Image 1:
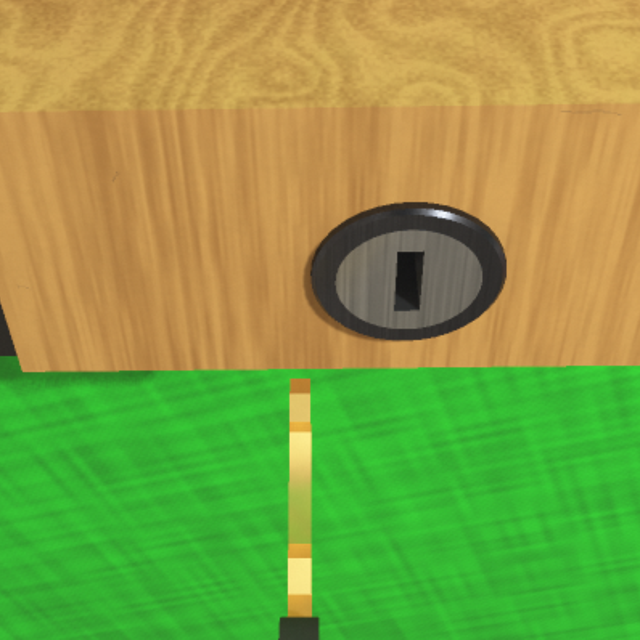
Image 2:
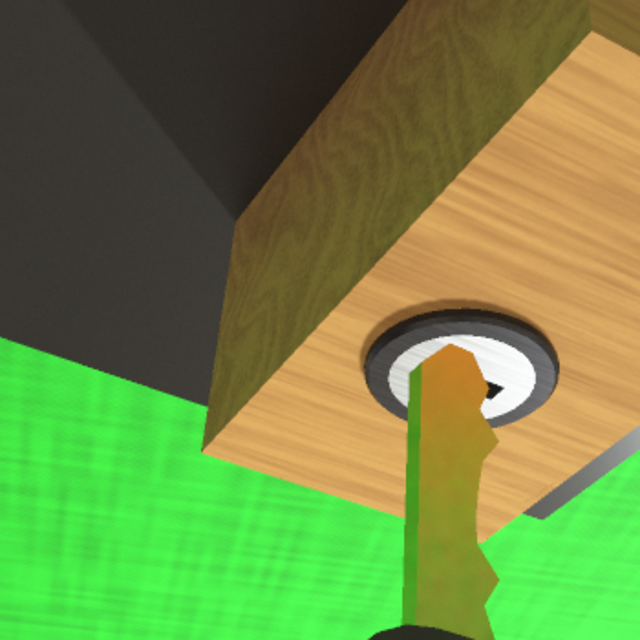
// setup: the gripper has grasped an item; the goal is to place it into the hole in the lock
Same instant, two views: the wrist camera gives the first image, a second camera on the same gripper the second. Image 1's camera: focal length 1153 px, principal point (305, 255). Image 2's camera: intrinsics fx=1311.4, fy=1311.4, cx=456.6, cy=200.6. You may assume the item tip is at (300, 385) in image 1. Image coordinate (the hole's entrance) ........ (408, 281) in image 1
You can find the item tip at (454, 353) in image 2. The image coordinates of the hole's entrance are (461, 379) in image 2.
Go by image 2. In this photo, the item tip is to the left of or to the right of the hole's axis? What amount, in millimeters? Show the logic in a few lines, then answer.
Leading end at (454, 353), hole at (461, 379)
Gap along the axis ≈ 6.3 mm
Pushed straight in, it lands at (454, 293)
Its miss has a component of 6.7 px to the left
Scale that way ≈ 11.2 px/mm
Offset = 6.7 / 11.2 = 0.6 mm
Answer: 0.6 mm left

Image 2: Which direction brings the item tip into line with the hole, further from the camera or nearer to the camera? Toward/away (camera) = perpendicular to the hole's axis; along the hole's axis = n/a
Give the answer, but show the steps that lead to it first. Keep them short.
Image 2: leading end at (454, 353), hole at (461, 379)
Image 1: leading end at (300, 385), hole at (408, 281)
Let g be the gap along the axis, d the offset away from image 2's camera, and s the offset to the right in image 2
s ≈ -0.6 mm
In image 2 it looks -2.2 mm out along the axis: 0.81 g + 0.58 d = -2.2
In image 1 it looks -10.9 mm across the axis (right is positive): 0.89 d - 0.46 s = -10.9
Solving: g = 6.3 mm, d = -12.6 mm
Answer: further

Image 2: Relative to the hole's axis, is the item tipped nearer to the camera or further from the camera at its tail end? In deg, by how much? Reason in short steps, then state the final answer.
If it were straight, the item would be seen about 53° from end-on
It's seen about 53° from end-on
Its tail end leans 53 - 53 = 0°
Answer: 0°
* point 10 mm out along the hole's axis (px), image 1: (415, 366)
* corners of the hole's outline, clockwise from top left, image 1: (397, 251), (424, 251), (419, 310), (393, 310)
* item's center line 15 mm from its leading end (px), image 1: (299, 527)
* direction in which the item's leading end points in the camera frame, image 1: [0.00, -0.72, 0.69]
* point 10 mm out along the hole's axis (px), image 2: (462, 473)
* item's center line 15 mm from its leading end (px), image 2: (454, 515)
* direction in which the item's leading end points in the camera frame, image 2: [0.00, -0.73, 0.69]
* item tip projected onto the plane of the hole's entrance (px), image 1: (300, 333)
